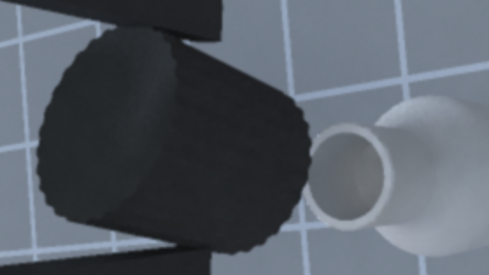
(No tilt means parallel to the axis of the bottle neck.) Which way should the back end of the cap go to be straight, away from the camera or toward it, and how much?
Toward the camera, 7 degrees.
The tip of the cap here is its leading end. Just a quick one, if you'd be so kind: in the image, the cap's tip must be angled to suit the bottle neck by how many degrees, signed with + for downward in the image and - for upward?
-15°
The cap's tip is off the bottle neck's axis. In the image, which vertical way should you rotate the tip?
Up
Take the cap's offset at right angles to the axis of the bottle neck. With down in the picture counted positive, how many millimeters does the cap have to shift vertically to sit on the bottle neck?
1.2 mm
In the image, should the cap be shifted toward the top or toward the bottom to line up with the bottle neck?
Toward the bottom
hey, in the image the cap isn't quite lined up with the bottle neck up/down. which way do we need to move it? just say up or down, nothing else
down
